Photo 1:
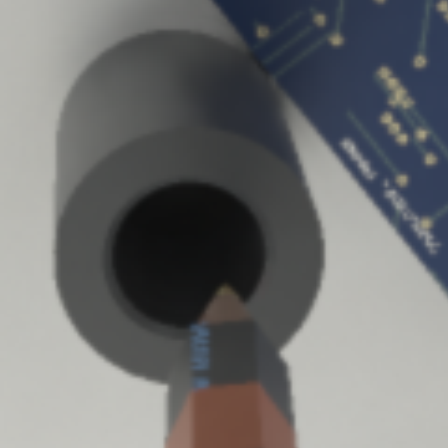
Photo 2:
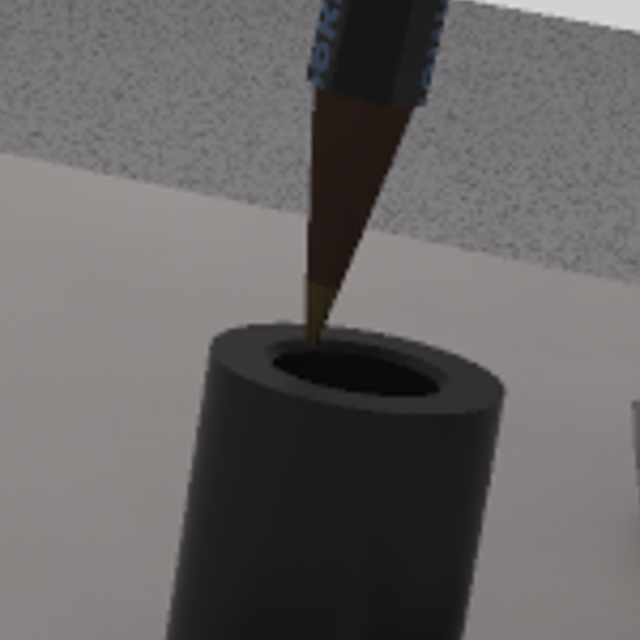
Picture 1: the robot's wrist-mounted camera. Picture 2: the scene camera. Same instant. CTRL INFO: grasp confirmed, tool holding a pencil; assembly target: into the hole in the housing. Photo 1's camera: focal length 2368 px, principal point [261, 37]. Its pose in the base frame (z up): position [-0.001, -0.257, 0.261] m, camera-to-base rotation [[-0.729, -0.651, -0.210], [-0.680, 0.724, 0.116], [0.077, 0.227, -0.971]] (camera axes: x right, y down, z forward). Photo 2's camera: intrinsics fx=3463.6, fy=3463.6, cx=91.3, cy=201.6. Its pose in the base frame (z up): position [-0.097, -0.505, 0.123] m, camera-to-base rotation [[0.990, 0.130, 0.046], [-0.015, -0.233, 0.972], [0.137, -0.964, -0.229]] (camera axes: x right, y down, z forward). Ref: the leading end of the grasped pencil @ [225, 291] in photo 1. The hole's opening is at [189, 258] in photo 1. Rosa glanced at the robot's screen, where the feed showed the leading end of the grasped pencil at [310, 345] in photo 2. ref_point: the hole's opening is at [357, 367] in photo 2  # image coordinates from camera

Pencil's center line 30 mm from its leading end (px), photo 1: [229, 399]
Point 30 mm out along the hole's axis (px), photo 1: [206, 370]
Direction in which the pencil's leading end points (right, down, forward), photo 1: [-0.02, -0.20, 0.98]
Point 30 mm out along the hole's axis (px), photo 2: [411, 37]
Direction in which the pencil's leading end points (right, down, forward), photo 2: [-0.19, 0.96, 0.21]
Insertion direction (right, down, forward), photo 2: [-0.14, 0.96, 0.23]
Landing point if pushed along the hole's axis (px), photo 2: [307, 361]
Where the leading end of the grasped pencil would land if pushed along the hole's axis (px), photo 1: [224, 286]
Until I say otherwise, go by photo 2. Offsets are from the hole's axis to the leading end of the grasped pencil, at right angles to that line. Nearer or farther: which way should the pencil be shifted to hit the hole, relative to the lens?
Farther
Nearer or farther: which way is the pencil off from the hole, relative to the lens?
Nearer
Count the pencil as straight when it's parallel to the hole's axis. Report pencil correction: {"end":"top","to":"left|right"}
{"end":"top","to":"left"}
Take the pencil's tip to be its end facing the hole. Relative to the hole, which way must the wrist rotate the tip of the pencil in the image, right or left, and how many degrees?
Right, 3 degrees
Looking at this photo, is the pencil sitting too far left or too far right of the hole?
It's sitting too far left.
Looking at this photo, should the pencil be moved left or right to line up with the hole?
It should be moved right.
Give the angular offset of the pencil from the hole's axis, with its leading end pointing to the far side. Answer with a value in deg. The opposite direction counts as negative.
-1
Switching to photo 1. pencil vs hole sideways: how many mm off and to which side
2.9 mm, right
